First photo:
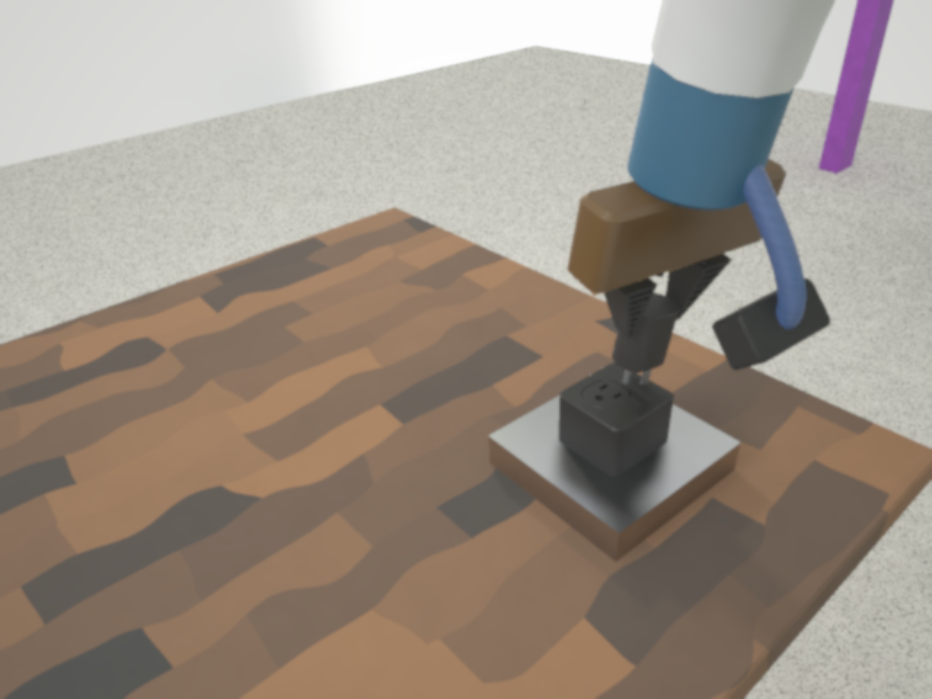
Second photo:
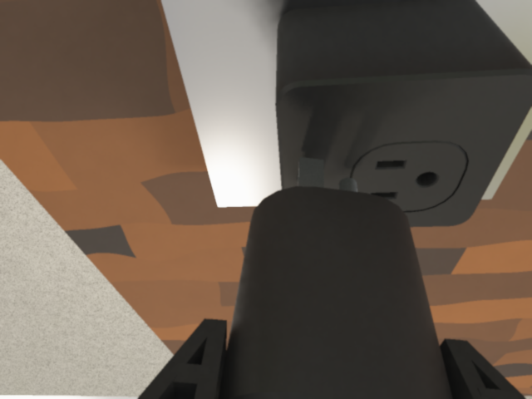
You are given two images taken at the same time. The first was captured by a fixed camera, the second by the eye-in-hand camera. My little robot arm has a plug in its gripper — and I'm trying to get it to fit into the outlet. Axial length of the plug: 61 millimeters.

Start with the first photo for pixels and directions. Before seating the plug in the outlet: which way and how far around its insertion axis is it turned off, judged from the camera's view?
clockwise 8°

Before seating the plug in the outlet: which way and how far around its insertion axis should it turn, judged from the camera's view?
counterclockwise 8°

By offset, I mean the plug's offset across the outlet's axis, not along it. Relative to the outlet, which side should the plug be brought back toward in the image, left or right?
Left

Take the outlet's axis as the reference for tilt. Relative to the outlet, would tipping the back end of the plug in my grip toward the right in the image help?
No

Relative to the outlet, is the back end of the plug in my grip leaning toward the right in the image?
Yes

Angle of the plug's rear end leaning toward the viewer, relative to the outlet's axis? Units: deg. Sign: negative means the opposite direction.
1

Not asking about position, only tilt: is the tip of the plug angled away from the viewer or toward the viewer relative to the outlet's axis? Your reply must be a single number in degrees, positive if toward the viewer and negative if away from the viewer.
-1

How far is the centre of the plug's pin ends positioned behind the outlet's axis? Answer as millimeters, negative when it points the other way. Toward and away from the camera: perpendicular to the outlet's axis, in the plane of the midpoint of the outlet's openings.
15.3

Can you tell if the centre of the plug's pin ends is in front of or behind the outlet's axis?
Behind
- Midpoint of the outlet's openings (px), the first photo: (605, 393)
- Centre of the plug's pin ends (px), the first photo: (632, 380)
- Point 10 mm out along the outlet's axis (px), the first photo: (606, 382)
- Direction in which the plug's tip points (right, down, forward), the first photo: [-0.08, 0.81, 0.59]
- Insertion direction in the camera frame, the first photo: [0.04, 0.83, 0.55]
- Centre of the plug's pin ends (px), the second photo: (326, 180)
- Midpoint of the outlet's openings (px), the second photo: (405, 180)
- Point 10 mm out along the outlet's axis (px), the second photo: (413, 207)
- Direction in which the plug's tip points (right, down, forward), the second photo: [0.11, -0.67, 0.73]
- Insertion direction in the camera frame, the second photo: [0.03, -0.75, 0.66]
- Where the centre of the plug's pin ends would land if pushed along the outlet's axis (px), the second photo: (325, 174)
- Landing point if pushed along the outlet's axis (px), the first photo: (631, 383)
